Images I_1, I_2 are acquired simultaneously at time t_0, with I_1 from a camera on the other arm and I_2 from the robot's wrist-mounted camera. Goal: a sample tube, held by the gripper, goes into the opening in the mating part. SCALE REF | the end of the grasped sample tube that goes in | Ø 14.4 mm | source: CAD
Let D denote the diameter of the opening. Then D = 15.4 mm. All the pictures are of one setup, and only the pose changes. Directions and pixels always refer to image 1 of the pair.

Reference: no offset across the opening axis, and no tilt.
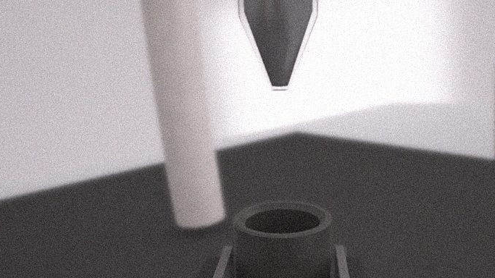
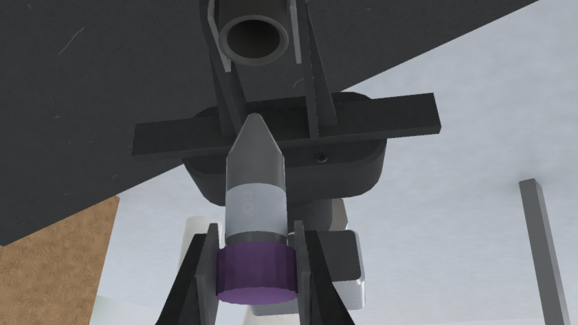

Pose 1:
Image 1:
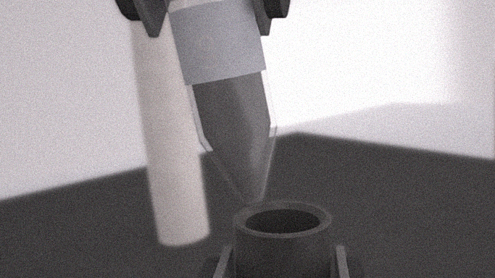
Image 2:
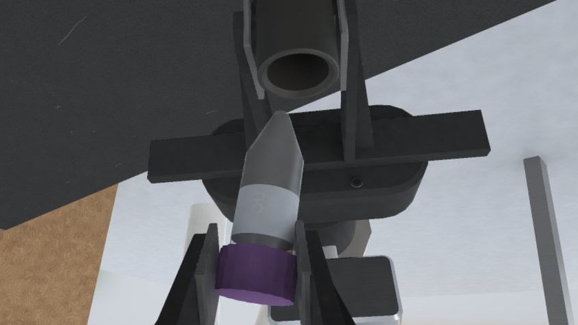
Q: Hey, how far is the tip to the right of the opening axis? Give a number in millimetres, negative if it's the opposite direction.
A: -6
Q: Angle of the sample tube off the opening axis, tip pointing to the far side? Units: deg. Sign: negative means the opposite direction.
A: -2
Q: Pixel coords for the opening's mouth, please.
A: [282, 216]
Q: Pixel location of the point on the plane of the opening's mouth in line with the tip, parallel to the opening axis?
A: [254, 229]
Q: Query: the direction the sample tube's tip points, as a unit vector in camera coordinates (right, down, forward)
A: [0.18, 0.94, 0.29]
